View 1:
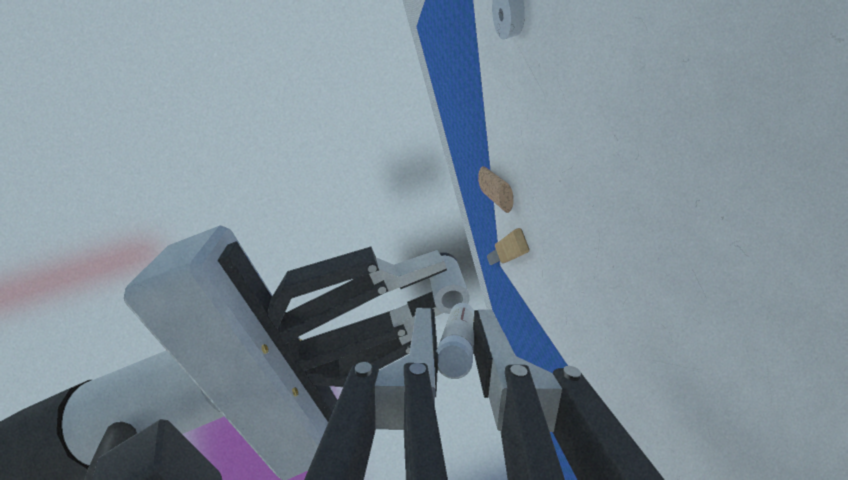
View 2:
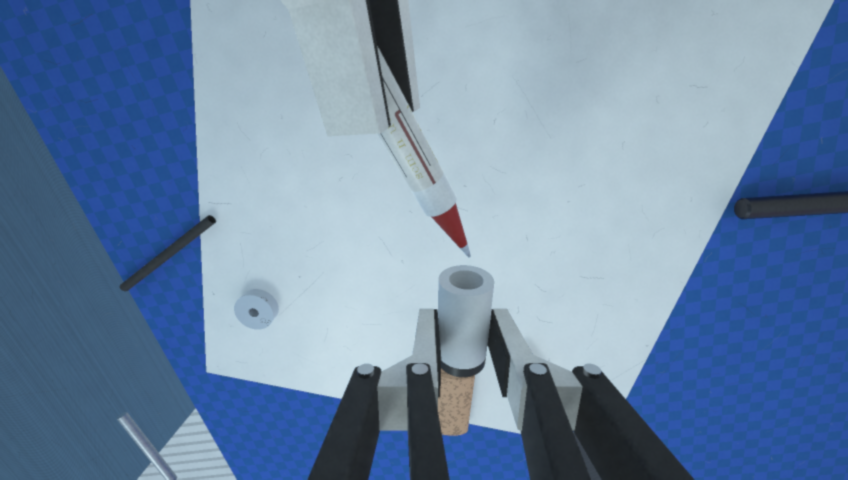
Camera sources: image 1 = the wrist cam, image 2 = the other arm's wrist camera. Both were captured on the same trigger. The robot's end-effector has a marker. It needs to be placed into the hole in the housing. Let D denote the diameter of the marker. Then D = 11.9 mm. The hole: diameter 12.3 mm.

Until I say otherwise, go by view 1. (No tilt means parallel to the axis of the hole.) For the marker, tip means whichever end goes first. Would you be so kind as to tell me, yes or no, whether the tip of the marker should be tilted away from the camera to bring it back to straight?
No

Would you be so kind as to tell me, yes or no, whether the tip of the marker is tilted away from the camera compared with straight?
Yes

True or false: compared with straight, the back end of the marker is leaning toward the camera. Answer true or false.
true

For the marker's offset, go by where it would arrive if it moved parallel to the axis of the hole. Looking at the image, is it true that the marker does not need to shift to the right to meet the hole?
Yes

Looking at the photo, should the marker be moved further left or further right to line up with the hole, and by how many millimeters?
Further left, 5.7 mm

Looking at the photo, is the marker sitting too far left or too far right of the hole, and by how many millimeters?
Too far right, 5.7 mm

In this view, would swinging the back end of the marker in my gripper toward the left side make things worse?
Yes

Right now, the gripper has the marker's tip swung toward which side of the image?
Right
